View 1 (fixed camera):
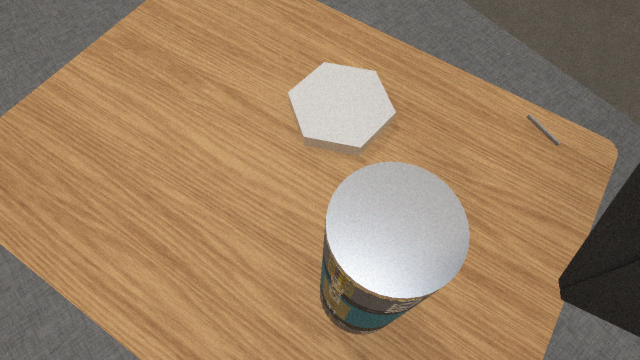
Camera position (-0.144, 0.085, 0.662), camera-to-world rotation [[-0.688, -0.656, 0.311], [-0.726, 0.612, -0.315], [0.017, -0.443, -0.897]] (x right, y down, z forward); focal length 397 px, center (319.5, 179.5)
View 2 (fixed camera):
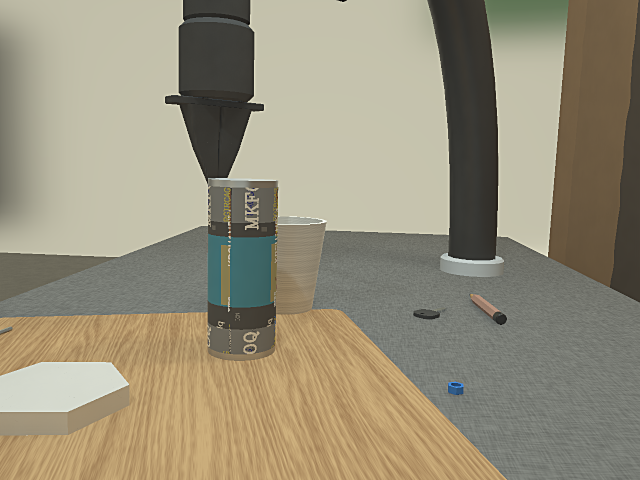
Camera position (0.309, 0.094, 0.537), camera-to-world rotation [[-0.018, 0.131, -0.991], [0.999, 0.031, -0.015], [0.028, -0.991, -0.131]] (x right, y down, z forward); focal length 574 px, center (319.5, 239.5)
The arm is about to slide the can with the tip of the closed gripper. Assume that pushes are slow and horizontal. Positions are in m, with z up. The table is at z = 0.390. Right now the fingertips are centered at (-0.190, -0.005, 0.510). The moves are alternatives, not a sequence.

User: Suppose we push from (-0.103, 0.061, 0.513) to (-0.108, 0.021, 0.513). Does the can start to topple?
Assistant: Yes

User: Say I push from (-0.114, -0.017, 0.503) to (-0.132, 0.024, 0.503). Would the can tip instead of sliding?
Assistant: Yes.
